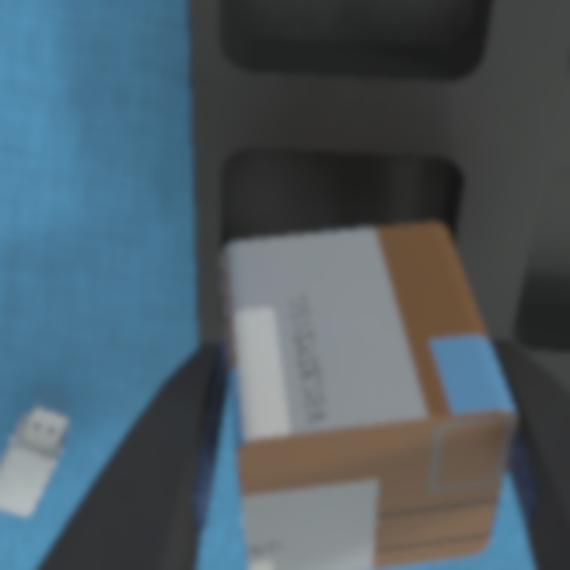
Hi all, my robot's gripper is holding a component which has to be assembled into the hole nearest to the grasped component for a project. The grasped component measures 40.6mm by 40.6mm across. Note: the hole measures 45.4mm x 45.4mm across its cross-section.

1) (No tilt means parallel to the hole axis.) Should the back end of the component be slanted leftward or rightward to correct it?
It should be slanted leftward.
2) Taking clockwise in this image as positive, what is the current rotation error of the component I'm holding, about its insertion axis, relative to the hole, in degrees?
-4°
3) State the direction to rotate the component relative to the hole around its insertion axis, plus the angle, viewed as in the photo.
clockwise, 4°
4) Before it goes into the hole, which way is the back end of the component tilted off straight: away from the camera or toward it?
The back end is tilted 8° away from the camera.
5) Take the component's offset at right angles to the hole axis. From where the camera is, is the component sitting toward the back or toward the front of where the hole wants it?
back
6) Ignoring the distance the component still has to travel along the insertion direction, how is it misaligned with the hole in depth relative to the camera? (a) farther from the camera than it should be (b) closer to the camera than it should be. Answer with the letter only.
a
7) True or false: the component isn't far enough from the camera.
False
